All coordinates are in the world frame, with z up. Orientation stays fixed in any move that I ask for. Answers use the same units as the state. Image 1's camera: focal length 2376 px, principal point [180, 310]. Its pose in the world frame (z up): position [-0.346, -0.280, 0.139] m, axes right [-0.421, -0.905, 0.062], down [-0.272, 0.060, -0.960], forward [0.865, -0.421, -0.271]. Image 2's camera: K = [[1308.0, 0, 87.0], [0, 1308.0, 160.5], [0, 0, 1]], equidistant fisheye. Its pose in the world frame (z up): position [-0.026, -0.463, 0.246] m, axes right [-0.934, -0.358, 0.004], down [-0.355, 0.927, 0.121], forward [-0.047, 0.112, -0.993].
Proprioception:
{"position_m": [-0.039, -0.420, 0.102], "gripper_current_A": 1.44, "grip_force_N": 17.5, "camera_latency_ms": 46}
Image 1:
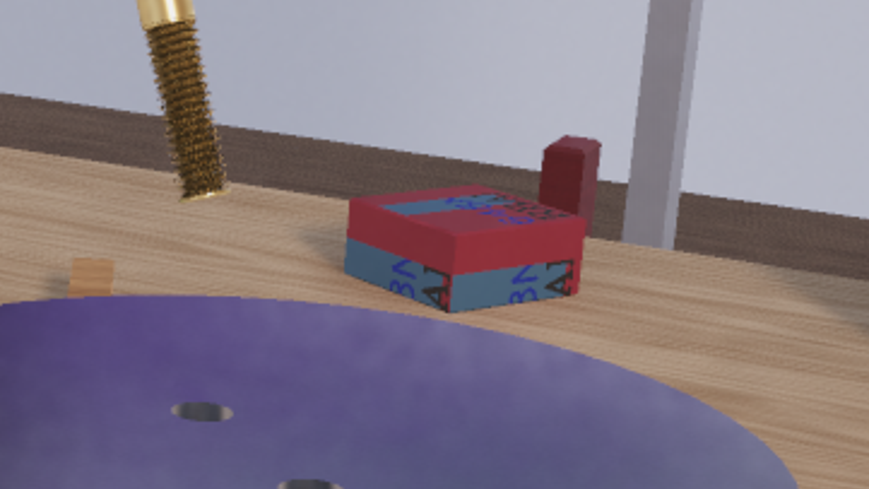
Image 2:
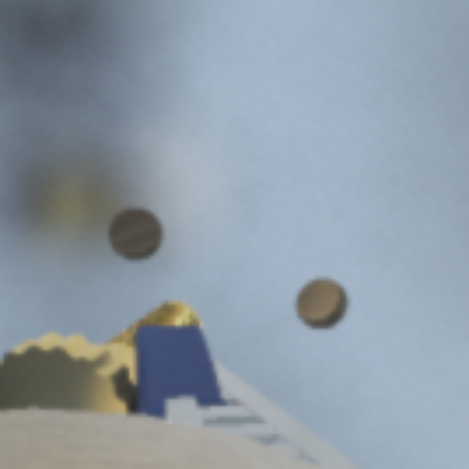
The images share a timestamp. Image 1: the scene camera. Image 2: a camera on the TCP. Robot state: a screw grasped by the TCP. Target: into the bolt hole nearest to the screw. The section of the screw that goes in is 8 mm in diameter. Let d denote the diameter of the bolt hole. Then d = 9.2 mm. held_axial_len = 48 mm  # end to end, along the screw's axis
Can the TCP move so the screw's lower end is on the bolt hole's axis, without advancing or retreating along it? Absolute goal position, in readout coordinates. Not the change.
[-0.032, -0.425, 0.102]

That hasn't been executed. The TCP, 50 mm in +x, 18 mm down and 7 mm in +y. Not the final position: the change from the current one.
[0.050, 0.007, -0.018]

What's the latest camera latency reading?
46 ms
